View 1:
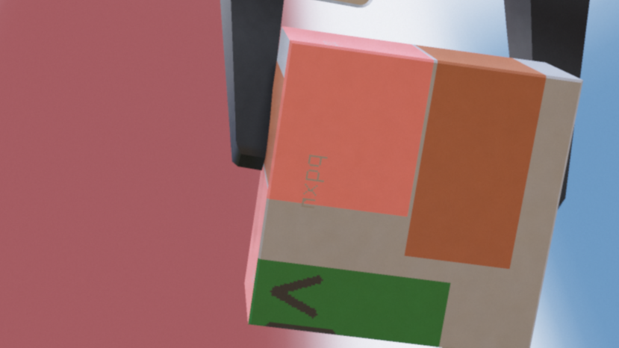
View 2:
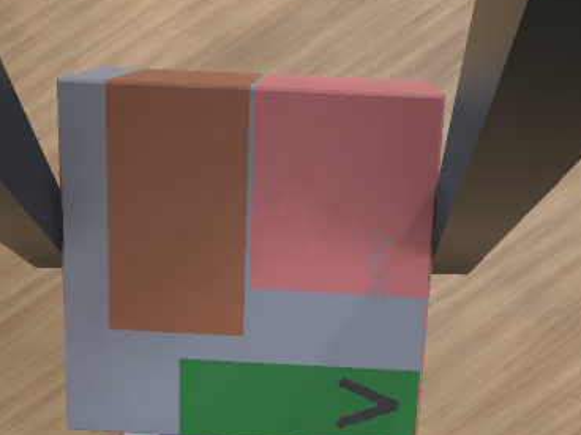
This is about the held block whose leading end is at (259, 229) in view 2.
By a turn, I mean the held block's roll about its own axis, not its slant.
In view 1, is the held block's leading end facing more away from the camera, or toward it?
toward

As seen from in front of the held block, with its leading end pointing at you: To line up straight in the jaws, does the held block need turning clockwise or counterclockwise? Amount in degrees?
clockwise, 2°

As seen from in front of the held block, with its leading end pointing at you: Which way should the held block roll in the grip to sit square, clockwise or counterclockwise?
clockwise

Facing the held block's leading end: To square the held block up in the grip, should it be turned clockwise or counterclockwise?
clockwise
